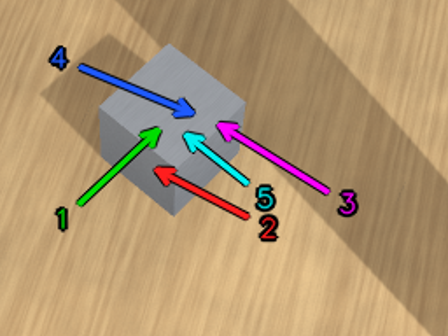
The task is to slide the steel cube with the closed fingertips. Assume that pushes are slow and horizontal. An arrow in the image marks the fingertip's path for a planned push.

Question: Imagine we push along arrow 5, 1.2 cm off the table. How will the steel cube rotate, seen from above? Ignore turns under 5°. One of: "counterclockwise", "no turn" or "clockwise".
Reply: counterclockwise

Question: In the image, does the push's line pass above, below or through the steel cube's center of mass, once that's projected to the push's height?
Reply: Above it

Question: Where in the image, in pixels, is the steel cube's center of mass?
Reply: [171, 130]

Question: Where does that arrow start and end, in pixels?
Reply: From [246, 182] to [186, 135]
